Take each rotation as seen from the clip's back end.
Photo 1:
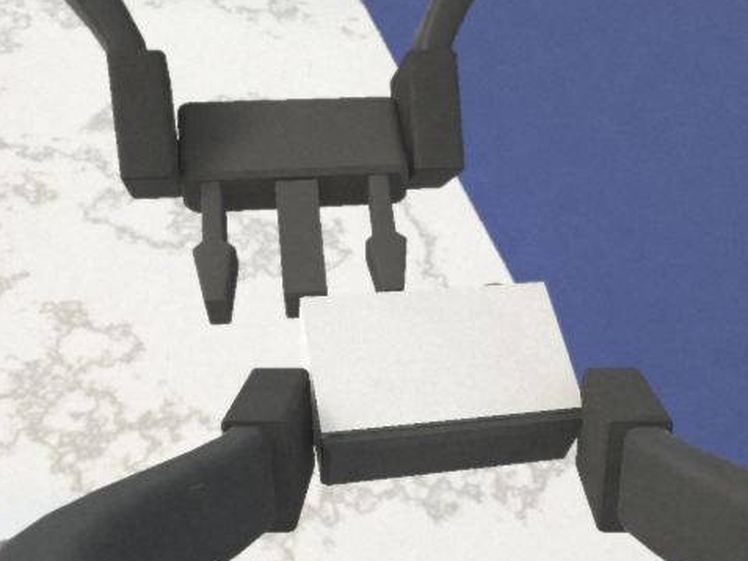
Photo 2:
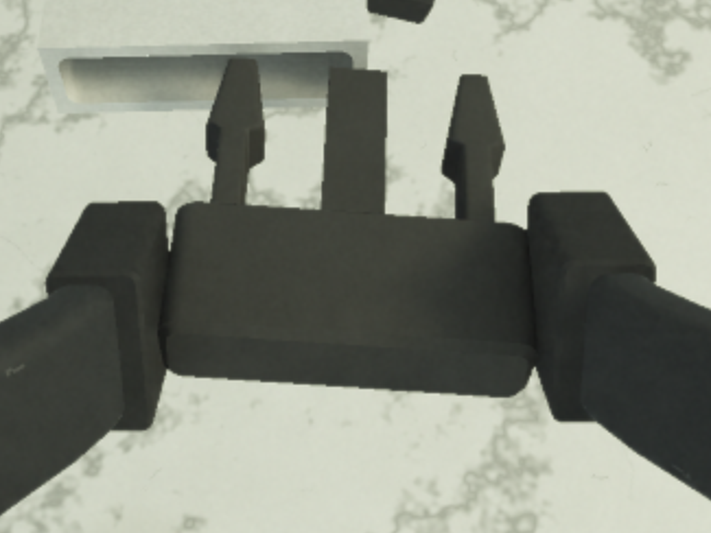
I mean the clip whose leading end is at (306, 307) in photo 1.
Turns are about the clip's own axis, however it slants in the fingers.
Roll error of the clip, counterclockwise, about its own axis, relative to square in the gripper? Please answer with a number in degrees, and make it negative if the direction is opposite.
-4.4
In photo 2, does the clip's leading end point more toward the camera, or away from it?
Away
